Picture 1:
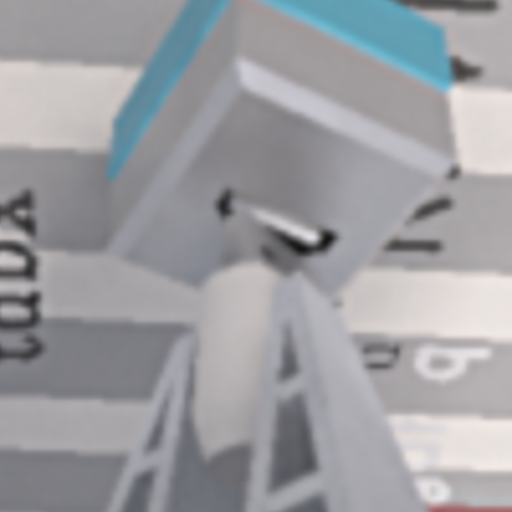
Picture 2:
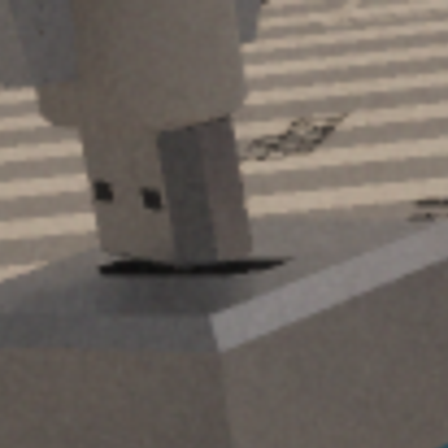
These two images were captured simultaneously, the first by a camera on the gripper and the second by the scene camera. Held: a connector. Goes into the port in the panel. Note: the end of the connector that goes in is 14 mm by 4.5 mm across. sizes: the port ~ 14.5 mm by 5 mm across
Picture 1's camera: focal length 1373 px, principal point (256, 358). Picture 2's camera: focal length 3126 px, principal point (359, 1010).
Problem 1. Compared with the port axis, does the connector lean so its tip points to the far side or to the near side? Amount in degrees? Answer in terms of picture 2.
Far side, 2°
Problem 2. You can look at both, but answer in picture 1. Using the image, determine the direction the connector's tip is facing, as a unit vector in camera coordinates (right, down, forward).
[0.02, -0.77, 0.64]
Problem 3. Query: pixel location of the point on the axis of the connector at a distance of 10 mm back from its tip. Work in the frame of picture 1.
(267, 316)
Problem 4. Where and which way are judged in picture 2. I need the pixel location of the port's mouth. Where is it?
(184, 267)
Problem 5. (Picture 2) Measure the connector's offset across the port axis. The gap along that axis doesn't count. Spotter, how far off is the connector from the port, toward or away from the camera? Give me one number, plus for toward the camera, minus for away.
+2.1 mm
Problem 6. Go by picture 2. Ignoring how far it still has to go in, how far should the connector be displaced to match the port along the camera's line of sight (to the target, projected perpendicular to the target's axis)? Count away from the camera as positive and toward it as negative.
+2.1 mm
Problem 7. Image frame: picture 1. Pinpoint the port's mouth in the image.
(274, 226)
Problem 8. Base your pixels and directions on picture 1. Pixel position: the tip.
(268, 249)
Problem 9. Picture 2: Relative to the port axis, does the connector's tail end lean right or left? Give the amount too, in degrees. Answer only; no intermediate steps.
Left, 2°
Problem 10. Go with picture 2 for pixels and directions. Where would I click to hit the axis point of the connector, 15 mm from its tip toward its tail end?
(127, 18)
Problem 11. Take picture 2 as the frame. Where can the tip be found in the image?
(168, 252)
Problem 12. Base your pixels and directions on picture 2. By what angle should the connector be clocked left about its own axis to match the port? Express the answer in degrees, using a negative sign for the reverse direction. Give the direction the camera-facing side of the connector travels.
-21
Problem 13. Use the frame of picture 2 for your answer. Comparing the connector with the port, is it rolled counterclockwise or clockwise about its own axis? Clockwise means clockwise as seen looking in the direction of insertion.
Clockwise
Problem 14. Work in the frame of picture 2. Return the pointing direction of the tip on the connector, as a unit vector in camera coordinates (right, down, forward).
[0.15, 0.89, 0.44]
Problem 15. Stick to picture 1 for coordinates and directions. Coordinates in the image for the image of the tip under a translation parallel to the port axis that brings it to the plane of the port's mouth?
(268, 240)
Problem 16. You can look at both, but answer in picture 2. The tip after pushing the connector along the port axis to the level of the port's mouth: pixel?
(171, 275)
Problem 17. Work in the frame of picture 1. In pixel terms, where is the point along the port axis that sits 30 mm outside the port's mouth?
(276, 435)
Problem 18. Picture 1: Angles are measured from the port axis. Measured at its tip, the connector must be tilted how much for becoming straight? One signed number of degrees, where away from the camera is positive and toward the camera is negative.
+2°
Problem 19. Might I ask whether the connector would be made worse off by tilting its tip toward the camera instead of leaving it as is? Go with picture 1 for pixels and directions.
Yes
